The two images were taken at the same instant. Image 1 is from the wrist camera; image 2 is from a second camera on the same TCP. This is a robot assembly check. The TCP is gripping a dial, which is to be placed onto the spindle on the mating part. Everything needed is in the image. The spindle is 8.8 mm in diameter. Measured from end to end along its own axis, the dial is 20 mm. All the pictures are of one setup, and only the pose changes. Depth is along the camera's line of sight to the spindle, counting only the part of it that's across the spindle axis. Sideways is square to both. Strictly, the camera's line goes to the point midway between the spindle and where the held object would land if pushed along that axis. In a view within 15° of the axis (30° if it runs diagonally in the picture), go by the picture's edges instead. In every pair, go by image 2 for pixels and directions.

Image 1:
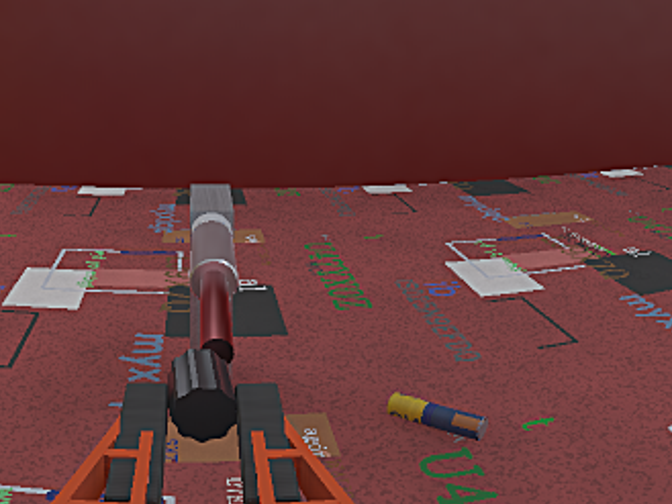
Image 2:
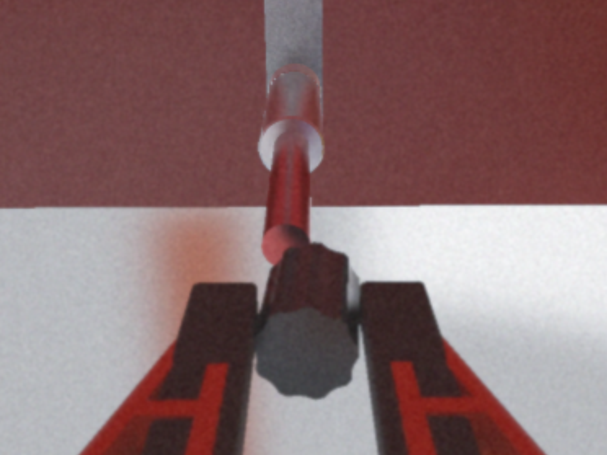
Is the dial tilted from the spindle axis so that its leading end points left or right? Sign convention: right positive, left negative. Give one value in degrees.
+4
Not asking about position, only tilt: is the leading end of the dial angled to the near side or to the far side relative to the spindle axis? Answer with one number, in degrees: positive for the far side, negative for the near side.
0
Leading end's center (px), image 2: x=313, y=282

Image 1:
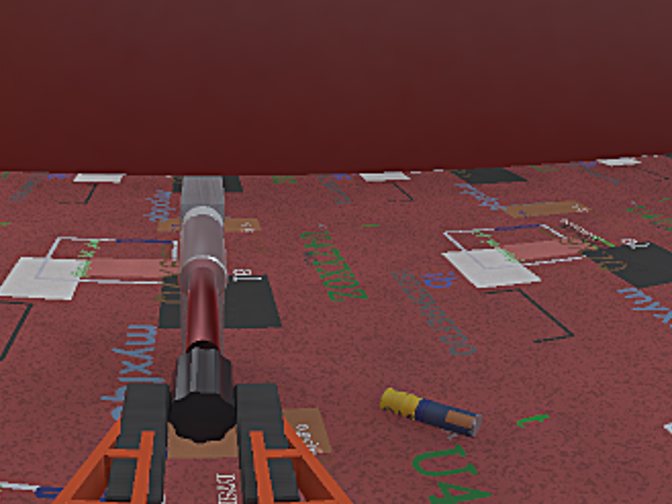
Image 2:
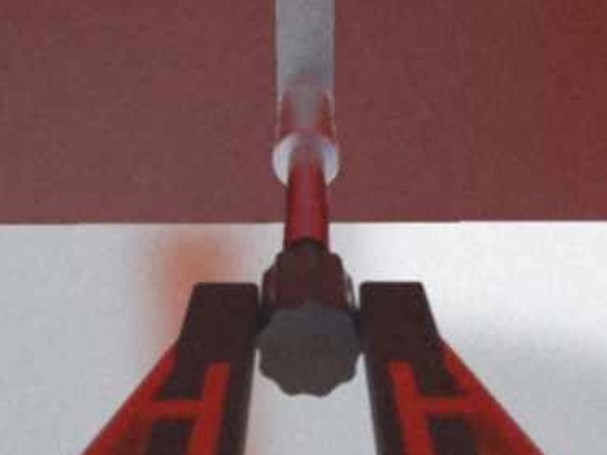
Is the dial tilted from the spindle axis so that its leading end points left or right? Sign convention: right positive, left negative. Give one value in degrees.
-1
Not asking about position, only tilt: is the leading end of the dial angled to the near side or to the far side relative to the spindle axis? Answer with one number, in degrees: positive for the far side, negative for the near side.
+2
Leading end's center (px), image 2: x=306, y=285

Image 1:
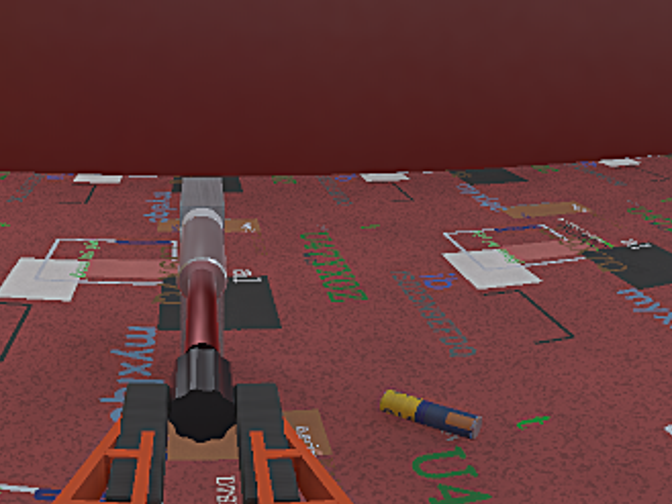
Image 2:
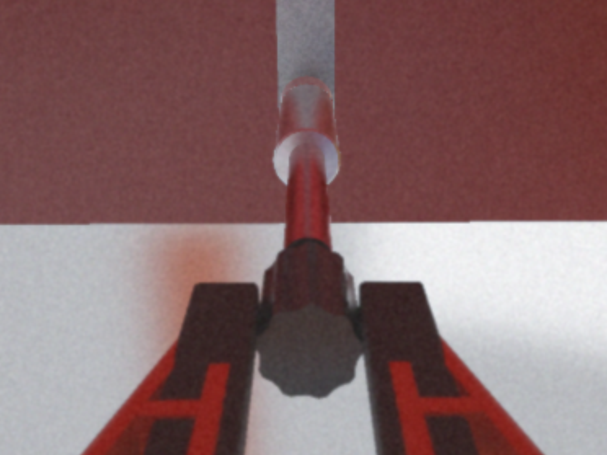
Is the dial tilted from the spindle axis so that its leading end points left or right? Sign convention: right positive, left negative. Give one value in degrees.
0
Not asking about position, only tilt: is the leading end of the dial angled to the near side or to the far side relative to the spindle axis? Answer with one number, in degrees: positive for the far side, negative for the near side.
0
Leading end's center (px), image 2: x=308, y=283

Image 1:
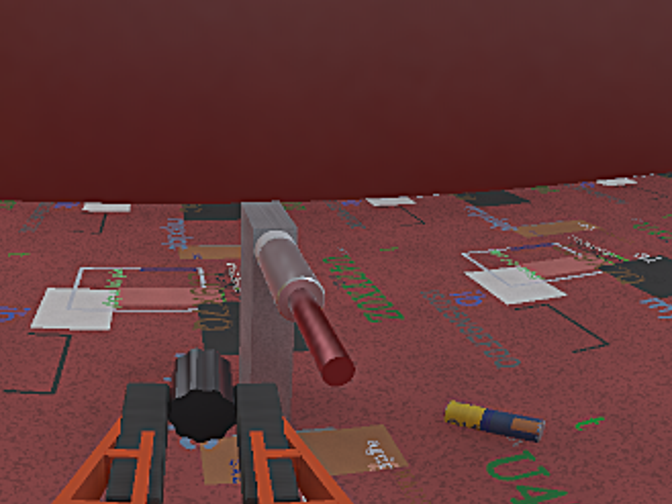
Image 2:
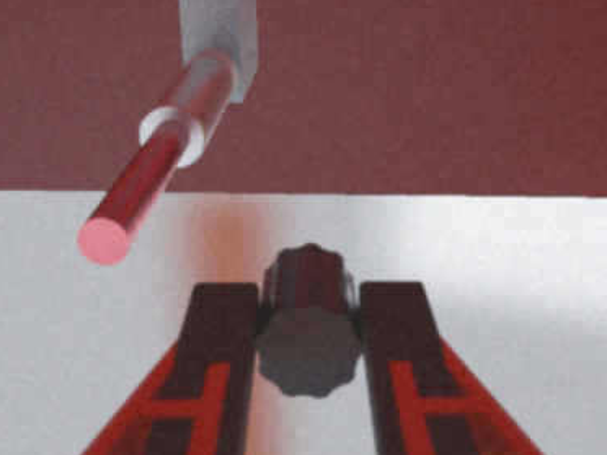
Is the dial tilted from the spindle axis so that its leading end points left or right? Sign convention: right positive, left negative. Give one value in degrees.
-2
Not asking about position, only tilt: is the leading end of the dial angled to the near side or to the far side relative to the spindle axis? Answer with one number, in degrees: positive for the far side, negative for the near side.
+3
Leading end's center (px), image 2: x=308, y=283
